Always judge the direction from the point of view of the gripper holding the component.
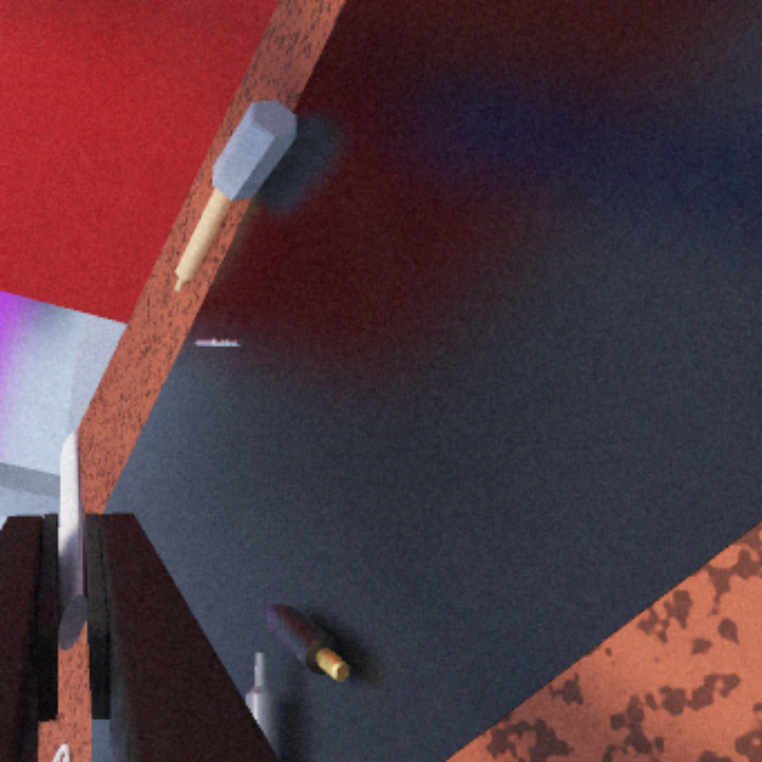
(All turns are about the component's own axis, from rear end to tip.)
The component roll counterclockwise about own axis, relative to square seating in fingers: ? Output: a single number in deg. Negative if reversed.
-17
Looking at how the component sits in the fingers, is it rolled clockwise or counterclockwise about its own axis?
clockwise
